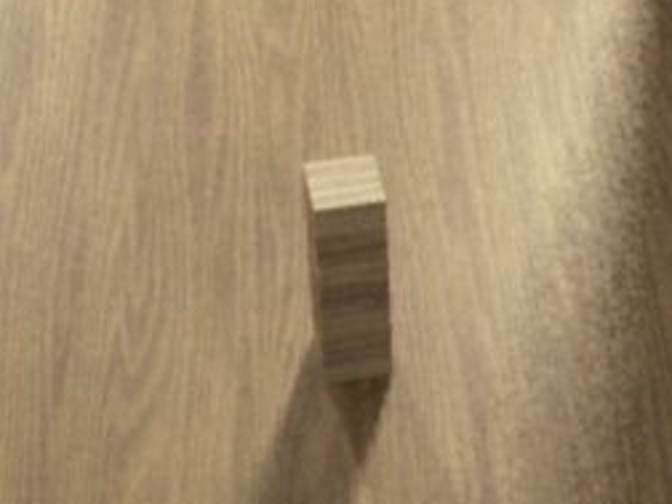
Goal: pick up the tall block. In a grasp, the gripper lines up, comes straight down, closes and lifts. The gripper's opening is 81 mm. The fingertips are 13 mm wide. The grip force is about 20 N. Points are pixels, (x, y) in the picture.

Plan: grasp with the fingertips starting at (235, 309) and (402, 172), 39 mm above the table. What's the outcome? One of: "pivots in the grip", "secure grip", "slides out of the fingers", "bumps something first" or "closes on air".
slides out of the fingers
